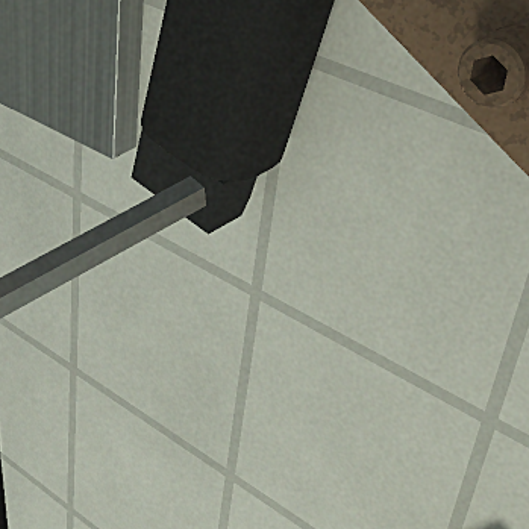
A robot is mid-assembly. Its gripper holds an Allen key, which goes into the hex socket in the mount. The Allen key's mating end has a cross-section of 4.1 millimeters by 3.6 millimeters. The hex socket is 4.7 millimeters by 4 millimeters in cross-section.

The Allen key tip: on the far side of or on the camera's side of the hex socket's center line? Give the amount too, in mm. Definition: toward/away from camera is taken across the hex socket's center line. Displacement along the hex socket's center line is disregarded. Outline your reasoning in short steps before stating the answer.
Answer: Tip at [194, 193], hex socket at [488, 75]
Gap along the axis ≈ 34.7 mm
Pushed straight in, it lands at [401, 80]
Its miss has a component of 78.7 px away from the camera
Scale that way ≈ 7.79 px/mm
Offset = 78.7 / 7.79 = 10.1 mm
So: 10.1 mm to the far side
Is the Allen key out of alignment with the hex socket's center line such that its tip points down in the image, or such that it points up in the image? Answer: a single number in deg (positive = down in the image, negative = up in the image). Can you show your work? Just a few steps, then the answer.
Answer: Tip at [194, 193]
20 mm back along its center line: [55, 268]
If it were straight, that would be at [55, 268]
The difference has a component of 0.0 px up in the image
At about 9.86 px/mm, that's 0.0 / 9.86 = 0.0 mm
Its back end leans asin(0.0 / 20) = 0° that way
So: 0
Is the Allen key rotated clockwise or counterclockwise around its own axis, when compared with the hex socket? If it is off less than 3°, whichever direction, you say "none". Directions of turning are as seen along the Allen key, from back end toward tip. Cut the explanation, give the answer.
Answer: Counterclockwise
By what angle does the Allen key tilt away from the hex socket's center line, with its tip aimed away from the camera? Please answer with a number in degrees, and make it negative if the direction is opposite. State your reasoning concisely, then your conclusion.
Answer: Tip at [194, 193]
20 mm back along its center line: [55, 268]
If it were straight, that would be at [55, 268]
The difference has a component of 0.0 px towards the camera
At about 5.59 px/mm, that's 0.0 / 5.59 = 0.0 mm
Its back end leans asin(0.0 / 20) = 0° that way
So: 0
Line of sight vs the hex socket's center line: 38°
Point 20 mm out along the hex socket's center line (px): [370, 141]
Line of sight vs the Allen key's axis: 50°
